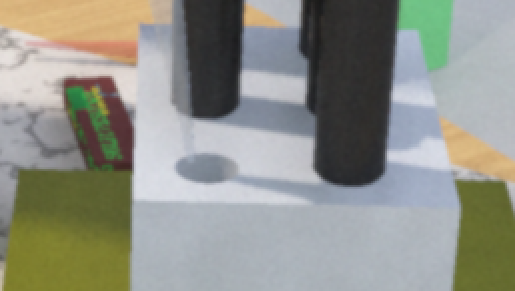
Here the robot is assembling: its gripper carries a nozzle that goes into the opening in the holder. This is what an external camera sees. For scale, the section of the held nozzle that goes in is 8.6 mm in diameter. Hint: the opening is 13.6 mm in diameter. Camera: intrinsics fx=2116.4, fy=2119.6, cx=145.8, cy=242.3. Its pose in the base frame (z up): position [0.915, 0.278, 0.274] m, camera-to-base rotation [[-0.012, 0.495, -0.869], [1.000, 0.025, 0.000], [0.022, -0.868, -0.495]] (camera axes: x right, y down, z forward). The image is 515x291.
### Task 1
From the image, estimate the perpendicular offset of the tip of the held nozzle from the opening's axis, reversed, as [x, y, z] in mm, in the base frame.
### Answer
[-1.2, 3.3, 0.0]
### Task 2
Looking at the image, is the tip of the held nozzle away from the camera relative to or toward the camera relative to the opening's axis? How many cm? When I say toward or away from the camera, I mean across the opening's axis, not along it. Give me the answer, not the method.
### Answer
Toward, 0.13 cm
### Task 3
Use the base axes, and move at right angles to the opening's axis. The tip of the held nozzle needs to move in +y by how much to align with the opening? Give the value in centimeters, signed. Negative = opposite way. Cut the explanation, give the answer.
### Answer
0.33
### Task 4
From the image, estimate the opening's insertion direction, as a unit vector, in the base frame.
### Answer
[0.00, 0.00, -1.00]
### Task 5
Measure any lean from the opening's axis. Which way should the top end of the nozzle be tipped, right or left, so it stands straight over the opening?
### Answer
It should be tipped right.
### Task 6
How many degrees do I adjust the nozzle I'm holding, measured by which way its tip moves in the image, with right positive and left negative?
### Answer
-10°
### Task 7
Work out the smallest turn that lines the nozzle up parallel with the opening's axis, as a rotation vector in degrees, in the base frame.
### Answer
[-10, 3, 0]
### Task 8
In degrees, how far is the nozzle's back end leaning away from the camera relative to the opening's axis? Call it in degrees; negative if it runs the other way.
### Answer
3
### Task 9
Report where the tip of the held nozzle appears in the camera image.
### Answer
(191, 160)
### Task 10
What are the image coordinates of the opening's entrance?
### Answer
(207, 167)
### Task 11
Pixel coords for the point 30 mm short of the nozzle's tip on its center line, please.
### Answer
(170, 25)
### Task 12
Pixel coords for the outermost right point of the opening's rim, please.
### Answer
(240, 169)
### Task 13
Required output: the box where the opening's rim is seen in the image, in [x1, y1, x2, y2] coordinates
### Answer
[175, 152, 240, 183]
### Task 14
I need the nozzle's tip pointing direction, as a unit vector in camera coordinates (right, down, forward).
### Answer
[0.15, 0.89, 0.44]
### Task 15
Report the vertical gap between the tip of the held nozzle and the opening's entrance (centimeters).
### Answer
0.22 cm
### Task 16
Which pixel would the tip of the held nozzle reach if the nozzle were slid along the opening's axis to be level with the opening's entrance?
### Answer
(191, 170)
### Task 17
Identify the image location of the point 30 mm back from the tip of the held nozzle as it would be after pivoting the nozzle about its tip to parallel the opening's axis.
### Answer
(196, 26)
